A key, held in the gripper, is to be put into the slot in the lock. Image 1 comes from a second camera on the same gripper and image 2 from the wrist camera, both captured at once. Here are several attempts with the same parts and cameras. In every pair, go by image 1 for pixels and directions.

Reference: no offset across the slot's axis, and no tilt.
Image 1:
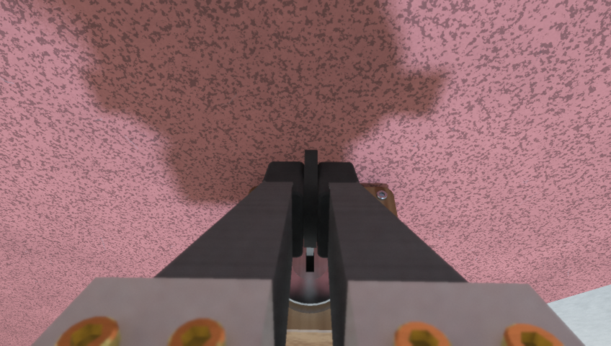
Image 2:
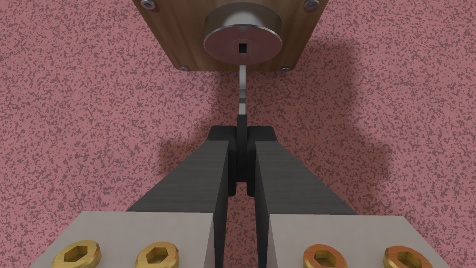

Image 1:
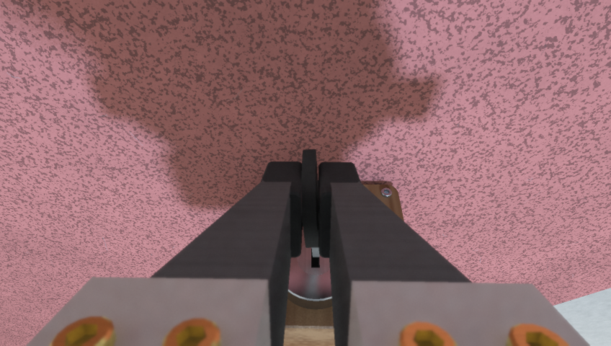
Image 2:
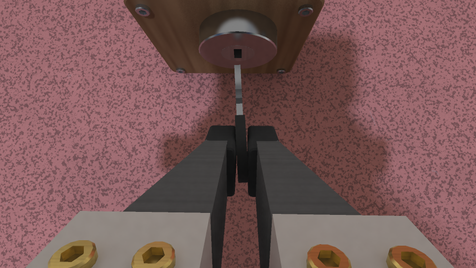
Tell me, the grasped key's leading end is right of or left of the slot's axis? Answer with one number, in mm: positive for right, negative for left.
0.2

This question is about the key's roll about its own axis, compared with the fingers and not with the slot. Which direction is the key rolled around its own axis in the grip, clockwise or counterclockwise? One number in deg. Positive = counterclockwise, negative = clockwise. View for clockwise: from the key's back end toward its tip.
0

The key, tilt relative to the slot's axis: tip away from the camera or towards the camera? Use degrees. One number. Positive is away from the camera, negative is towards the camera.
0

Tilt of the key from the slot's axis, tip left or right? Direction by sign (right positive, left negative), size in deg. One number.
3
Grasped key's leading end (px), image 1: [316, 254]
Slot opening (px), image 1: [315, 257]

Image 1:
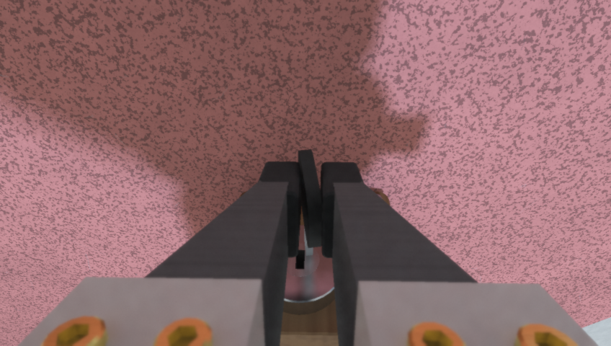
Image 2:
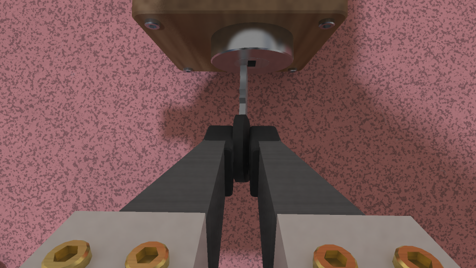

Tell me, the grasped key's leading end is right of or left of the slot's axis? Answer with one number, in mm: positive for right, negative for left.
2.9

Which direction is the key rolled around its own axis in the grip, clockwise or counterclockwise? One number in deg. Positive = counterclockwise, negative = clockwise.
8

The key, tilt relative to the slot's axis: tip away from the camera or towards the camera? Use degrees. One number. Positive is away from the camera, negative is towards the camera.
8

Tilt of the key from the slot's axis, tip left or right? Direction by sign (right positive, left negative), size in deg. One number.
0
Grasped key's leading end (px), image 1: [309, 252]
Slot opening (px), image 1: [300, 259]
